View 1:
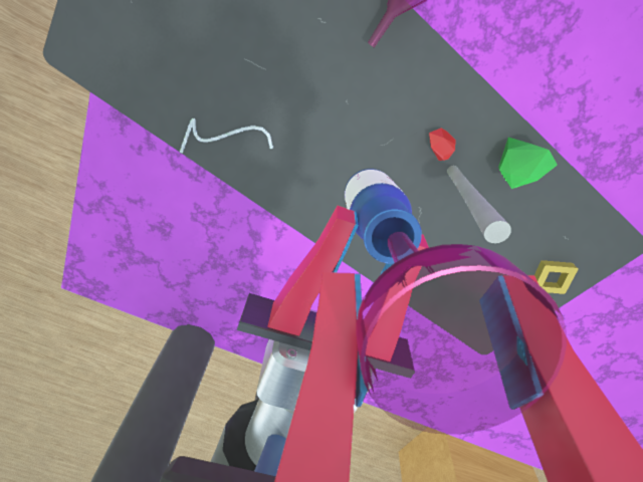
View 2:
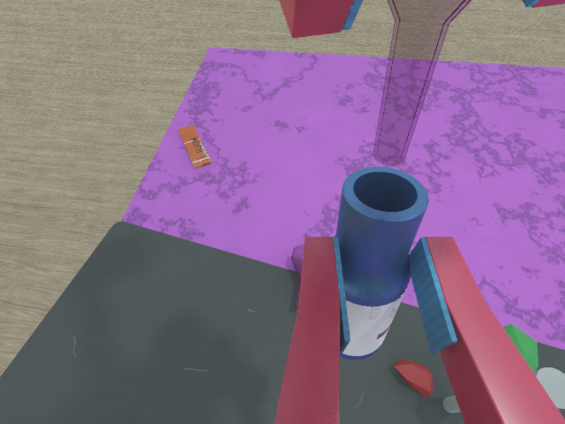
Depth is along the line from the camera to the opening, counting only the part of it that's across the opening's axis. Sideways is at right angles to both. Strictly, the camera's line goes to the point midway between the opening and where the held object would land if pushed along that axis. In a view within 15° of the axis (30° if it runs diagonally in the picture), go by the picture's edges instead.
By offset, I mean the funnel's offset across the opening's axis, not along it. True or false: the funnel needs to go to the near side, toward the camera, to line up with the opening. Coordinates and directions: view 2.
True
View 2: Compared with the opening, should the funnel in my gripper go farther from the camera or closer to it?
It should go closer to the camera.
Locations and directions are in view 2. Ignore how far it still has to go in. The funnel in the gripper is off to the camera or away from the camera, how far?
Away from the camera, 1.3 mm.
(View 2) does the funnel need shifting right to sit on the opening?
yes
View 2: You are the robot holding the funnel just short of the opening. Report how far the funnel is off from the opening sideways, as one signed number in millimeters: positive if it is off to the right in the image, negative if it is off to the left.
-1.1 mm
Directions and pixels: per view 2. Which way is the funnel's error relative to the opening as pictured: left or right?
Left
